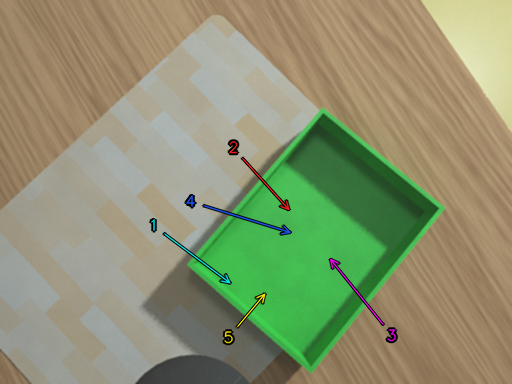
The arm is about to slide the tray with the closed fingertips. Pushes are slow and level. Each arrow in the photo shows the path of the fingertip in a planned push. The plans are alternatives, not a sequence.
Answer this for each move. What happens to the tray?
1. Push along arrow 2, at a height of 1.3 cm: It slides along with almost no turn.
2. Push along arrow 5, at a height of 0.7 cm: It slides along with almost no turn.
